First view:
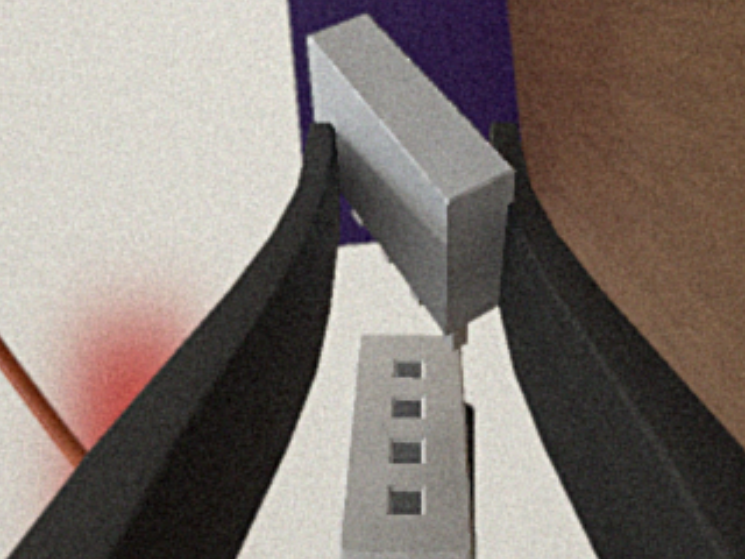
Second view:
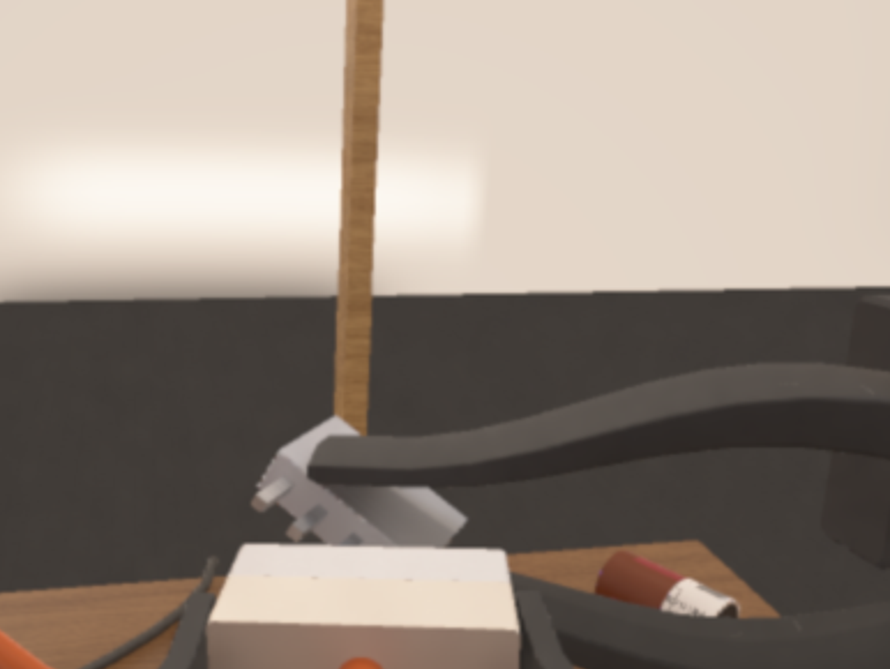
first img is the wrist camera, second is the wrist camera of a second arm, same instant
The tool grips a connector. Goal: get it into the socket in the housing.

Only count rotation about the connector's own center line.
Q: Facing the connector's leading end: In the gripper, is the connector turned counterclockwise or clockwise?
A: clockwise
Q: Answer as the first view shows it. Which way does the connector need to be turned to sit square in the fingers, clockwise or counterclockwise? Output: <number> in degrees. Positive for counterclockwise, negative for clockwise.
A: -31.8
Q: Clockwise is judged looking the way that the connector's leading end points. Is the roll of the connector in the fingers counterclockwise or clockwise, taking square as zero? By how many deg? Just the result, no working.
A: counterclockwise, 31.8°
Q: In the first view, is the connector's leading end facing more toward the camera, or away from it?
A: away
